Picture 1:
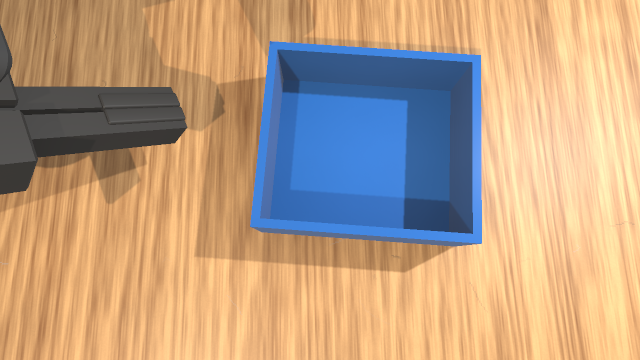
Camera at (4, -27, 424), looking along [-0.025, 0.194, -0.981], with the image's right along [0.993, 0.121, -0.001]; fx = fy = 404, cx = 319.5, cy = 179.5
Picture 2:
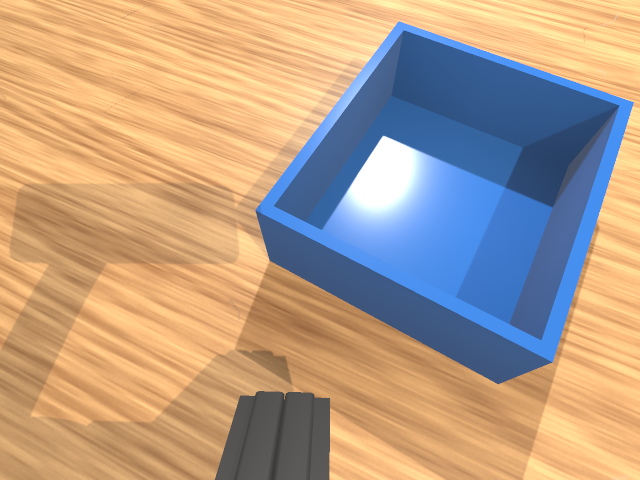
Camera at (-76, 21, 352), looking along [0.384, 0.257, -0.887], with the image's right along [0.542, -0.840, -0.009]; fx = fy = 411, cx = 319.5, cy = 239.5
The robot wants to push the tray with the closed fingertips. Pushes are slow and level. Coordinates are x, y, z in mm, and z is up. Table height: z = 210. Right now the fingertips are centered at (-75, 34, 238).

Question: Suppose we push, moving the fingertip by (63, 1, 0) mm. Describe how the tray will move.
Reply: It slides along with almost no turn.

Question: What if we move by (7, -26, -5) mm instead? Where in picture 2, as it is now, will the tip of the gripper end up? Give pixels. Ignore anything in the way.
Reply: (388, 455)
